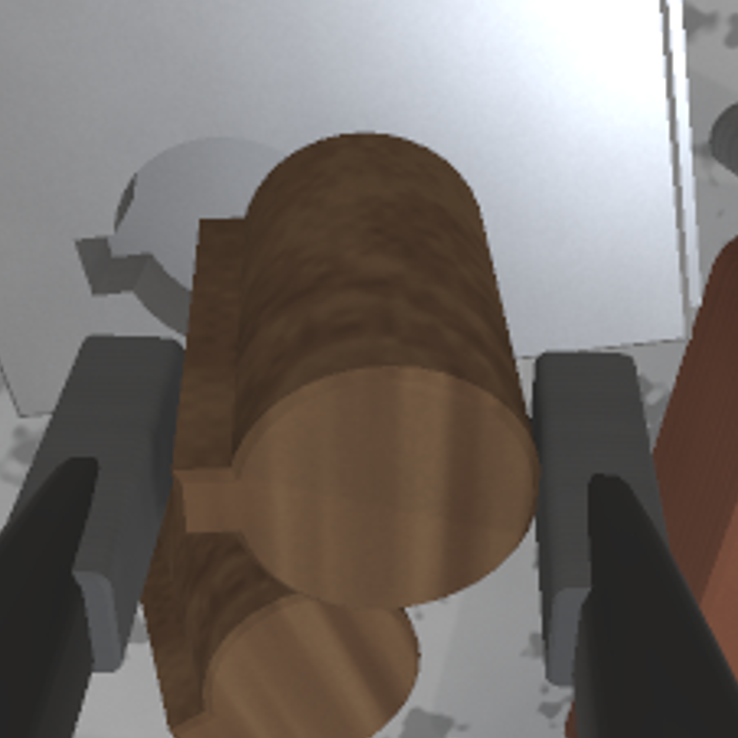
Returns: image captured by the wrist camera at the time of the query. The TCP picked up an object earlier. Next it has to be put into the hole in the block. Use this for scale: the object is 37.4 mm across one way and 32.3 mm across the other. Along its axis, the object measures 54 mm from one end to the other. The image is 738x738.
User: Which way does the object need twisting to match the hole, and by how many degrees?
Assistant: Counterclockwise, 11°
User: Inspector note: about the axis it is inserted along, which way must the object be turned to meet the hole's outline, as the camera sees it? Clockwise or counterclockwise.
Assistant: counterclockwise
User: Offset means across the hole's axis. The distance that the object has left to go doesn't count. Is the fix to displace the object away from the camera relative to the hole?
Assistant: Yes
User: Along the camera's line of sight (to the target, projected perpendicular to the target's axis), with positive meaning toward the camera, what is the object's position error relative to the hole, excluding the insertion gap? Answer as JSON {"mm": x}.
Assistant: {"mm": 8.8}
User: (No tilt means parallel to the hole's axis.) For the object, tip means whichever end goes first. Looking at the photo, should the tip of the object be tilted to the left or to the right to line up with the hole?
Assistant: To the right.
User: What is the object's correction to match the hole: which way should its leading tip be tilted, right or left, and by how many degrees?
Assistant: Right, 8 degrees
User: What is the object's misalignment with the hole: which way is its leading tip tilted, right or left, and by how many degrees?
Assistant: Left, 8 degrees
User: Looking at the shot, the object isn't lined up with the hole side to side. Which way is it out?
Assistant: Right
